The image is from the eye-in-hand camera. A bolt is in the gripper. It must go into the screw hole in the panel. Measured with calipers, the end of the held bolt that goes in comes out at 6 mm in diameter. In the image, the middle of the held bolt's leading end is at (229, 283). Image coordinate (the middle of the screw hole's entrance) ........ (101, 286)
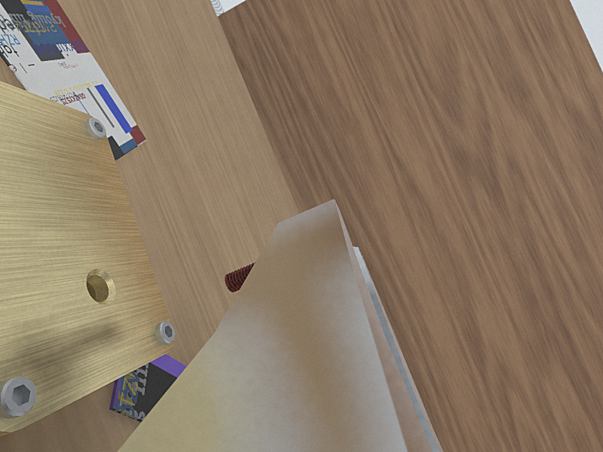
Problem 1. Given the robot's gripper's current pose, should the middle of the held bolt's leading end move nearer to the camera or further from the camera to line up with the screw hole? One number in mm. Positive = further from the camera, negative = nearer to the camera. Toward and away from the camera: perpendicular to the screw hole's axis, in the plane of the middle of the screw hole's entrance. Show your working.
Leading end at (229, 283), screw hole at (101, 286)
Gap along the axis ≈ 21.7 mm
Pushed straight in, it lands at (168, 308)
Its miss has a component of 54.0 px further from the camera
Scale that way ≈ 2.28 px/mm
Offset = 54.0 / 2.28 = 23.7 mm
So: -23.7

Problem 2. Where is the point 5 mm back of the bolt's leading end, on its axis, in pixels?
(244, 277)

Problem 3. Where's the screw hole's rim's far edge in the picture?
(110, 283)

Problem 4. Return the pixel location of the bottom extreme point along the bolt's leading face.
(233, 292)

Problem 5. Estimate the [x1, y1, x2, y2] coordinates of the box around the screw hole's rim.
[90, 273, 112, 300]

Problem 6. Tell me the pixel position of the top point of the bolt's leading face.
(225, 274)

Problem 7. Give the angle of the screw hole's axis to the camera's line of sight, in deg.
51°

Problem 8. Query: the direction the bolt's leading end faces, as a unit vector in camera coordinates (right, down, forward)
[-0.89, 0.39, 0.22]

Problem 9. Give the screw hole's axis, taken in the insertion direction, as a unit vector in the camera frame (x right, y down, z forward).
[-0.90, 0.38, 0.21]

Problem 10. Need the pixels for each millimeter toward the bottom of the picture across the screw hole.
3.9

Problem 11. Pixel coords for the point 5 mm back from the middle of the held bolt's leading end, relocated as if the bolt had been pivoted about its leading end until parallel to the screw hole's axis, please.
(244, 277)
